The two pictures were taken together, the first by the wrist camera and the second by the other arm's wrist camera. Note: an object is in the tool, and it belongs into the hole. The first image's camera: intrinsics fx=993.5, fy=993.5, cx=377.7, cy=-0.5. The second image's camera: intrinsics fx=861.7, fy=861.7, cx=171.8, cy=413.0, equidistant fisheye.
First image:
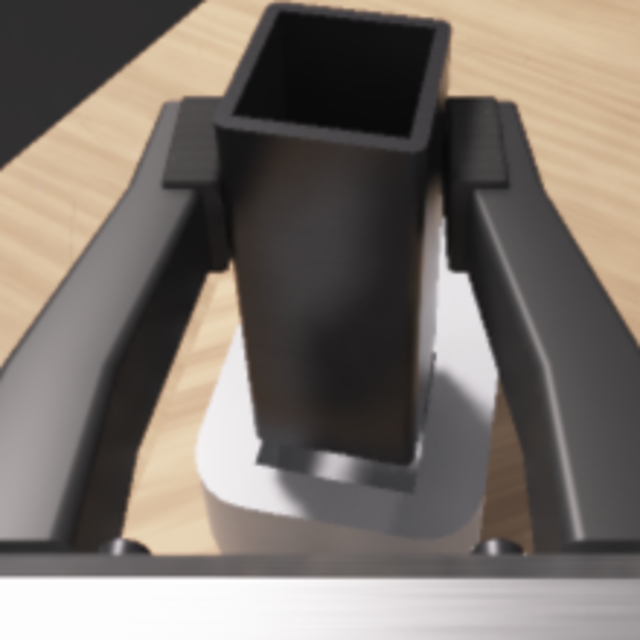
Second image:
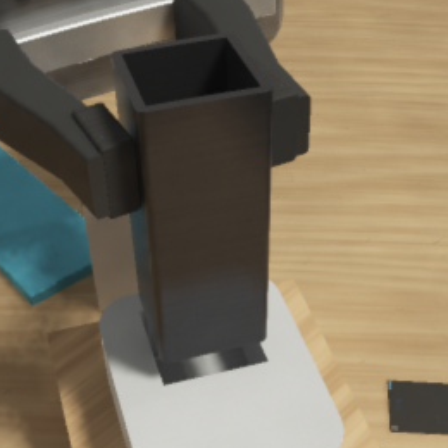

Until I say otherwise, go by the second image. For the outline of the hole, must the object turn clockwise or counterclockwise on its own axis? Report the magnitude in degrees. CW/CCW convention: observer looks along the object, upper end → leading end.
0 degrees

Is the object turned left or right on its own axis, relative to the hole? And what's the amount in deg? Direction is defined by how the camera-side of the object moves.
0 degrees

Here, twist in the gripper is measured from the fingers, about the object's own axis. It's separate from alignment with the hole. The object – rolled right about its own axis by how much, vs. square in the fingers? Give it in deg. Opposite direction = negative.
-11
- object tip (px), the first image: (348, 380)
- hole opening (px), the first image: (349, 405)
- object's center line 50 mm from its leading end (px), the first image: (343, 199)
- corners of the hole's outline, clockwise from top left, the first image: (294, 329), (436, 352), (413, 494), (253, 464)
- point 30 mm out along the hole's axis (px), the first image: (347, 310)
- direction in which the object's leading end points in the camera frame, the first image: [0.00, 0.81, 0.58]
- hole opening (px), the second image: (201, 335)
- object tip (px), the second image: (201, 314)
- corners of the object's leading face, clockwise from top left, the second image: (137, 291), (236, 269), (269, 340), (162, 364)
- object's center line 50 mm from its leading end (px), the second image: (193, 168)
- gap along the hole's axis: 8.5 mm
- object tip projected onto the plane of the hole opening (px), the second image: (202, 335)
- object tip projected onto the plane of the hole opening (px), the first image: (349, 405)
